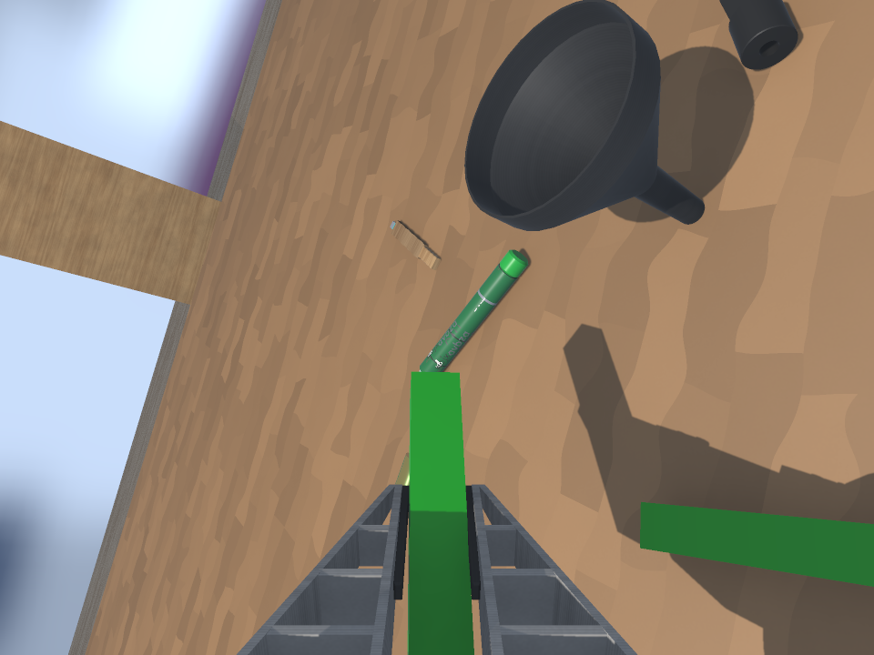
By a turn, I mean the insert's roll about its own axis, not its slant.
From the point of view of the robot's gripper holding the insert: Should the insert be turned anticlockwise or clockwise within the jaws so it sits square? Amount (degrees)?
3.6° anticlockwise
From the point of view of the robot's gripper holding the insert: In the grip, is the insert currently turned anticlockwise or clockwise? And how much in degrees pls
3.6° clockwise
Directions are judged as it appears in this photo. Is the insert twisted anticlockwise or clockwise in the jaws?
clockwise
